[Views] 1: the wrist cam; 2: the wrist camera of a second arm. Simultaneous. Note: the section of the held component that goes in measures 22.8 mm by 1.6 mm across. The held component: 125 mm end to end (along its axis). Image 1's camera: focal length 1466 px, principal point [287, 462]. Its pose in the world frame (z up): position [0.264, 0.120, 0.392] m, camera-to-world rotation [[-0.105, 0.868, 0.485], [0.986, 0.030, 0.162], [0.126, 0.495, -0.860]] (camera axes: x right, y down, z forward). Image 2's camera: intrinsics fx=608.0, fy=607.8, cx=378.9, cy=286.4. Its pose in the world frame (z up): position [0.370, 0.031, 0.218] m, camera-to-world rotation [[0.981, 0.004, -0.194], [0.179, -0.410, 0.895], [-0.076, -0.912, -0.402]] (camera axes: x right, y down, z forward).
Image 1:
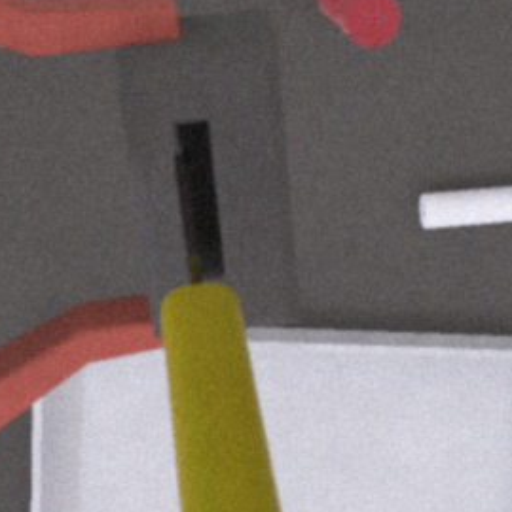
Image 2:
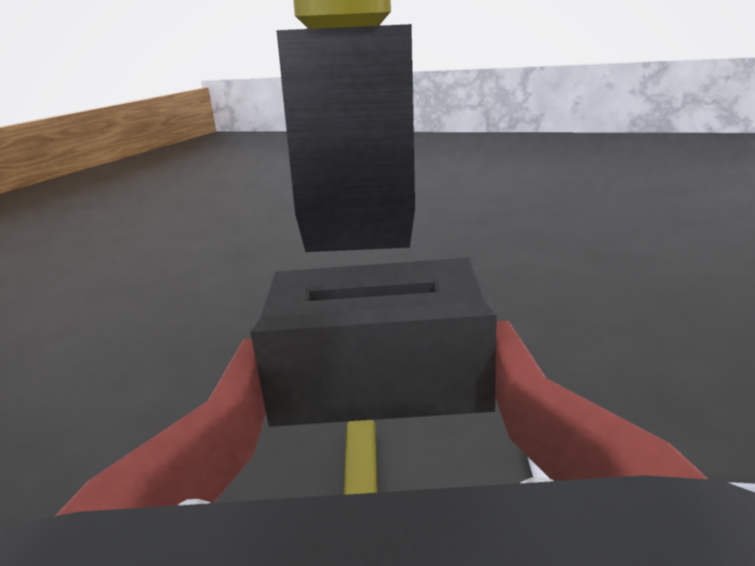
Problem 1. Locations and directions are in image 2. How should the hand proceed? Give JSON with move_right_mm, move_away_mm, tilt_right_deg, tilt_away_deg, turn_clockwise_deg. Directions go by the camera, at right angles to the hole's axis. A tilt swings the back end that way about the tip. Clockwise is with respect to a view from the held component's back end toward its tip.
{"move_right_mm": 2.1, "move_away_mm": 2.4, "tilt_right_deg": -2, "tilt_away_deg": -2, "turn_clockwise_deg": 0}
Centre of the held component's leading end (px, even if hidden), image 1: [185, 216]
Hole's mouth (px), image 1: [201, 203]
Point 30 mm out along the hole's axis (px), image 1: [207, 276]
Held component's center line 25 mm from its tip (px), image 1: [195, 284]
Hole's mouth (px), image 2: [371, 289]
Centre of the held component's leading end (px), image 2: [357, 249]
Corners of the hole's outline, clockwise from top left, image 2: [309, 288], [434, 279], [436, 290], [306, 299]
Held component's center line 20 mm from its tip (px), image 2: [351, 146]
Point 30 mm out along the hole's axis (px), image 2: [358, 145]
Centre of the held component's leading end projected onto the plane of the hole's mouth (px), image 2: [362, 295]
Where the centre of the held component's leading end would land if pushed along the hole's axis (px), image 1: [184, 193]

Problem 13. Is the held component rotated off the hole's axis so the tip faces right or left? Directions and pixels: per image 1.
Left
